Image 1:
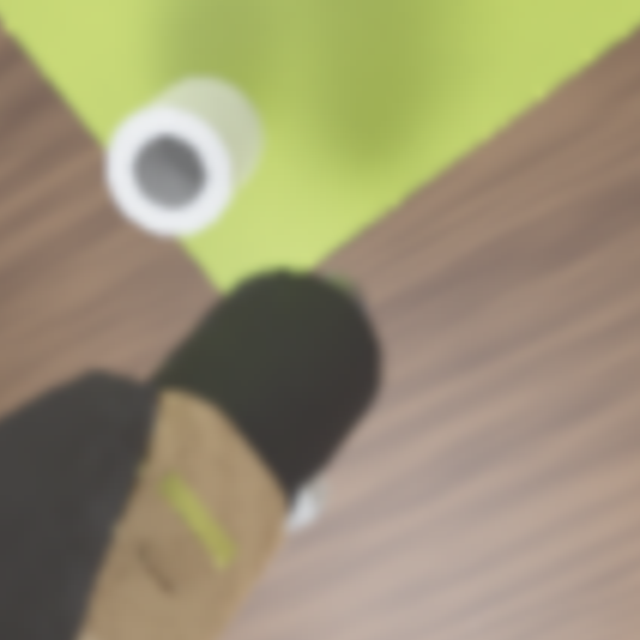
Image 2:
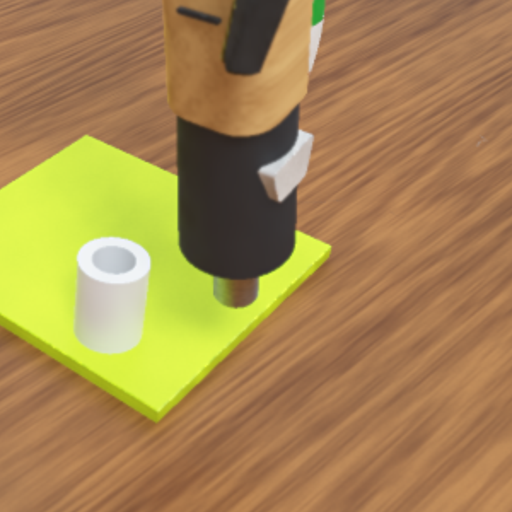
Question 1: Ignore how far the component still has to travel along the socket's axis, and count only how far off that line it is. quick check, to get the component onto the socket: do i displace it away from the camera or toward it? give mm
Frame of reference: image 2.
away from the camera, 7.1 mm

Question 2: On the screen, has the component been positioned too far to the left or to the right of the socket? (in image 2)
It has been positioned too far to the right.

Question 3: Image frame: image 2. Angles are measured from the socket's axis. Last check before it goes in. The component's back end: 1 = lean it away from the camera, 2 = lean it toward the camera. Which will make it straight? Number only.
1

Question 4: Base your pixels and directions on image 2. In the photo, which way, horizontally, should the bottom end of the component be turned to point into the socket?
Left

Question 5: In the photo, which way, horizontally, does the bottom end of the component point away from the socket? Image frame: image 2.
Right

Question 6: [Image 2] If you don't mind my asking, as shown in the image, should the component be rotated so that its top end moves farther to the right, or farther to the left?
Its top end should move 7° farther to the right.
